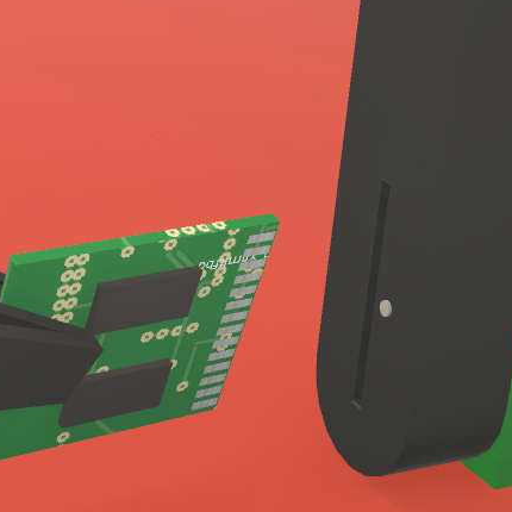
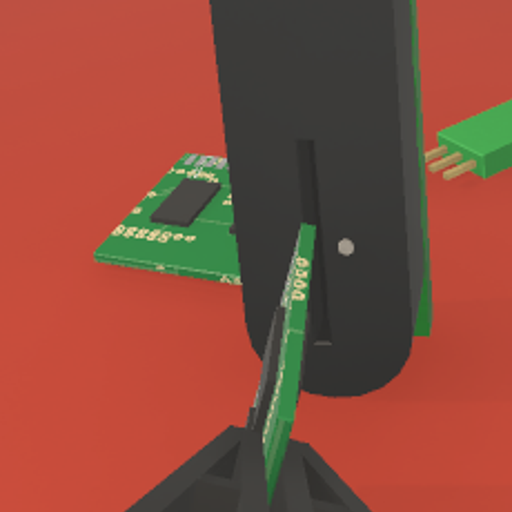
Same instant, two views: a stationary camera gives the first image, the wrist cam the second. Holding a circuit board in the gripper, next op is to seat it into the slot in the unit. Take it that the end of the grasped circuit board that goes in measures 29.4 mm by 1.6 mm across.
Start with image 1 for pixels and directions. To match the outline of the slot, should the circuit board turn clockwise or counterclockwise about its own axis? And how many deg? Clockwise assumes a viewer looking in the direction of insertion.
17° counterclockwise
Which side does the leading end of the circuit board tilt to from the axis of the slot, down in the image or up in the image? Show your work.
Leading end at (244, 314)
10 mm back along its center line: (173, 328)
If it were straight, that would be at (168, 324)
The difference has a component of 4.7 px down in the image
At about 8.65 px/mm, that's 4.7 / 8.65 = 0.5 mm
Its back end leans asin(0.5 / 10) = 3° that way, so its leading end points up in the image
Answer: up
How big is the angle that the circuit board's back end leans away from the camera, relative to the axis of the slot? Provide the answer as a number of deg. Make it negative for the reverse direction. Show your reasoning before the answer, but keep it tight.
If it were straight, the circuit board would be seen about 62° from end-on
It's seen about 57° from end-on
Its back end leans 62 - 57 = 5° towards the camera, so its leading end points away from the camera
Answer: -5
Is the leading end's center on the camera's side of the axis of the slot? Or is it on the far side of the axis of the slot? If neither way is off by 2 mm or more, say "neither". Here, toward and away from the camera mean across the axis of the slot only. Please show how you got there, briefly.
Image 1: leading end at (244, 314), slot at (369, 295)
Image 2: leading end at (280, 328), slot at (314, 245)
Let g be the gap along the axis, d the offset away from image 1's camera, and s the offset downward in image 1
s ≈ 0.3 mm
In image 1 it looks 15.0 mm out along the axis: 0.85 g + 0.52 d = 15.0
In image 2 it looks -0.8 mm across the axis (right is positive): -0.69 d + 0.72 s = -0.8
Solving: g = 16.7 mm, d = 1.5 mm
Answer: neither
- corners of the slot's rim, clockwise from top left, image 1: (380, 179), (388, 185), (359, 406), (351, 400)
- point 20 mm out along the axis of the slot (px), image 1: (225, 314)
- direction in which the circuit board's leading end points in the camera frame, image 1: [0.75, -0.14, 0.65]
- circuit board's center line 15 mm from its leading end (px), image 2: (269, 412)
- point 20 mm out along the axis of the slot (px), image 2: (284, 339)
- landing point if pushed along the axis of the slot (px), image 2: (305, 250)
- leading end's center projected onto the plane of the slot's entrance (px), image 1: (363, 298)
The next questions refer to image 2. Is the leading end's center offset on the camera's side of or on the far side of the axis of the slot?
far side
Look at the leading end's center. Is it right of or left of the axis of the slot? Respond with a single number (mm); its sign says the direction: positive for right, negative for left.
-0.8
